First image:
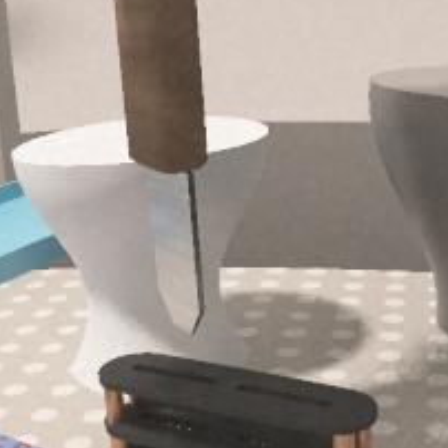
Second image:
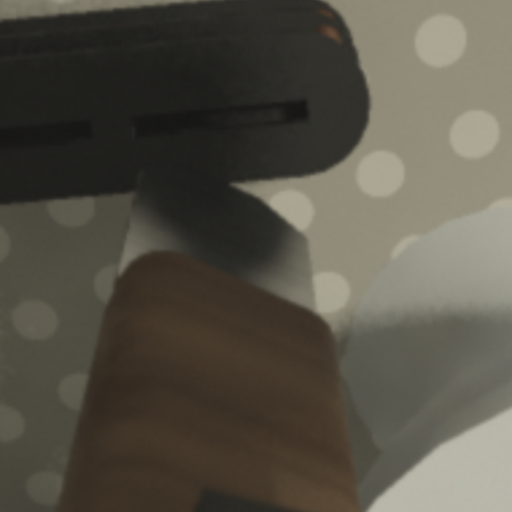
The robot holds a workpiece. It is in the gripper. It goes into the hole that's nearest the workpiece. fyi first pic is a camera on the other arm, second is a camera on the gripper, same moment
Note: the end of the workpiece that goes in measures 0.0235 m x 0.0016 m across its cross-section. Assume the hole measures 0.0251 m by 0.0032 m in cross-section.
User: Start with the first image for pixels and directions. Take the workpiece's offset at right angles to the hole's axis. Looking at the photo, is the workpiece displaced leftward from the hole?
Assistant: No

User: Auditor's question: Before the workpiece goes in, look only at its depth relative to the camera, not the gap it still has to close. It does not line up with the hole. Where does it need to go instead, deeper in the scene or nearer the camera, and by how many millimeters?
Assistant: Nearer the camera, 5 mm

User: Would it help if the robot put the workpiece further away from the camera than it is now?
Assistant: No

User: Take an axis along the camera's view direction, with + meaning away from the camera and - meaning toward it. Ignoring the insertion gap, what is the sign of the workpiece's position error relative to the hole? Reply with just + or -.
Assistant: +

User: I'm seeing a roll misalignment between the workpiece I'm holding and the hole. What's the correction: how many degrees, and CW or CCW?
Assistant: 31° CCW

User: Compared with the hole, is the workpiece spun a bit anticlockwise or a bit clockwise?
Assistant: clockwise

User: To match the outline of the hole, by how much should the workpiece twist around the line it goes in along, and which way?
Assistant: Anticlockwise, 31°.
